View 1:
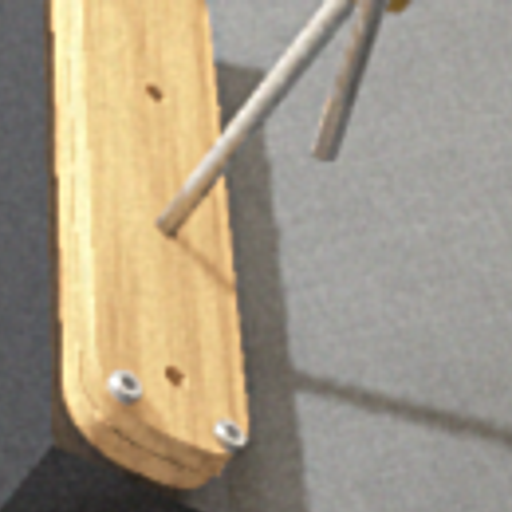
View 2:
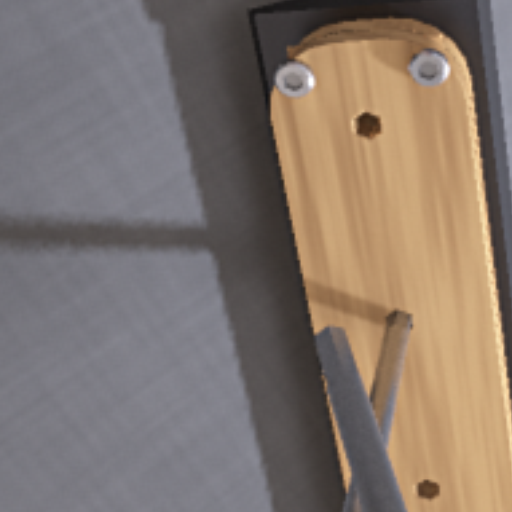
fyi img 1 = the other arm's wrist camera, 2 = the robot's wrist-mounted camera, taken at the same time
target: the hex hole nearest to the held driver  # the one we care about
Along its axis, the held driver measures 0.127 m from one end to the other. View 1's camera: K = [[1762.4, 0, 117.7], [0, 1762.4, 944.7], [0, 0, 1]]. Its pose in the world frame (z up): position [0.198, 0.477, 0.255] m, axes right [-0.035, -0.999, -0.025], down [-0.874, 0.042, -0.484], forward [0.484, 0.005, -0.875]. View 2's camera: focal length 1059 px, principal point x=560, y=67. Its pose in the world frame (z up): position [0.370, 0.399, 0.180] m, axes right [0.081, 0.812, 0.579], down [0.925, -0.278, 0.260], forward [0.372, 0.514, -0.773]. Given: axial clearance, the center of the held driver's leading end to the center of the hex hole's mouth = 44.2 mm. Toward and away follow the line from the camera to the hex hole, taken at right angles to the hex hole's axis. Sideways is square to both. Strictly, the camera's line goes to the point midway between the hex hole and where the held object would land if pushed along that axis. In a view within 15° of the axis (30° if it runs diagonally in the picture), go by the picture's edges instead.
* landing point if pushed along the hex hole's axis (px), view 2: x=376, y=184

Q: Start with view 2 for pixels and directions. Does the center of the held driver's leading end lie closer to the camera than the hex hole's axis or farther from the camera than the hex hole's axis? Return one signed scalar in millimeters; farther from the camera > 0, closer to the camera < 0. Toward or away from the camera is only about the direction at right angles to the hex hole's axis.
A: 10.4
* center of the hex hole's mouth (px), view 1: x=176, y=376
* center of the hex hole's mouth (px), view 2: x=366, y=125
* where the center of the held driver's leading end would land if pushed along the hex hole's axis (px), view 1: x=173, y=332
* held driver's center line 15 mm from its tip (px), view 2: x=353, y=411
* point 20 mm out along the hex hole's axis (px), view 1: x=241, y=301
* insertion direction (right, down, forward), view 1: [-0.55, 0.42, 0.72]

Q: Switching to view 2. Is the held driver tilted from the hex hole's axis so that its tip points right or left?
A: left

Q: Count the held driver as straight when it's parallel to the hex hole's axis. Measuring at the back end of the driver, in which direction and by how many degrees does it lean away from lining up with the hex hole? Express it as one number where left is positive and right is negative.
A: -21.5°

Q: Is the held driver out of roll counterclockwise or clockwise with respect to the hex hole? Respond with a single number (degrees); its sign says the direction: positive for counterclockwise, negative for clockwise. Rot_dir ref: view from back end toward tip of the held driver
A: -4.3
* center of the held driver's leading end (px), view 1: x=323, y=155
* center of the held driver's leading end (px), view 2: x=329, y=337
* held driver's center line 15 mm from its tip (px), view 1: x=351, y=69
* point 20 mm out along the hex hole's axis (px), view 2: x=347, y=180

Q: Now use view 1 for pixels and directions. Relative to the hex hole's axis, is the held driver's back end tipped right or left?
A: left

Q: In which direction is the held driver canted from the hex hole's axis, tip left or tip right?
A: right
